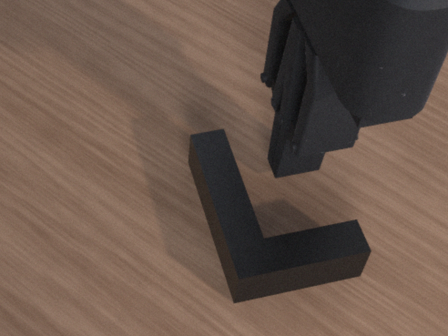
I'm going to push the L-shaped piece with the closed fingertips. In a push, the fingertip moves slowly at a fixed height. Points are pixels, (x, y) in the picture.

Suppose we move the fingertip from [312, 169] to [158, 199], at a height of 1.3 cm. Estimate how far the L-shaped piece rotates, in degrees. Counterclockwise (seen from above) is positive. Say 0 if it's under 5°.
50
